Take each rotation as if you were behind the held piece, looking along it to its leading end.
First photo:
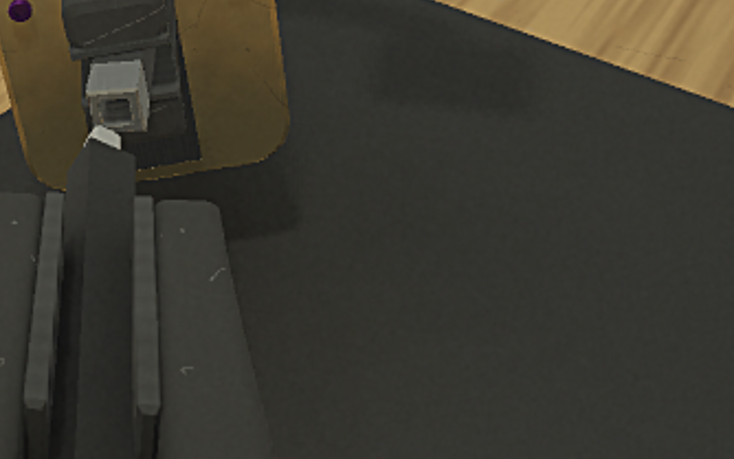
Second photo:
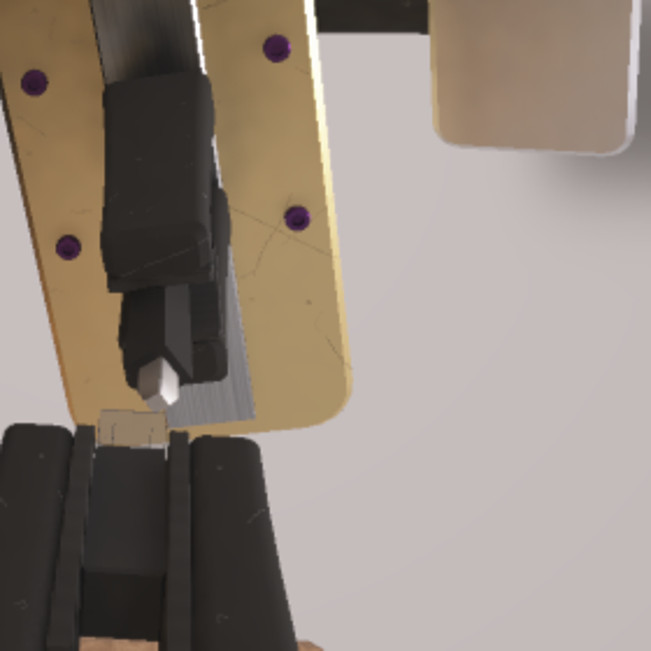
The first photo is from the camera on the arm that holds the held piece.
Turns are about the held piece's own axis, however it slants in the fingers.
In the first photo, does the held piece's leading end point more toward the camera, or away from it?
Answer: Away

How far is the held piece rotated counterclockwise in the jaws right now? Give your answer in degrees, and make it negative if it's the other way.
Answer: -26
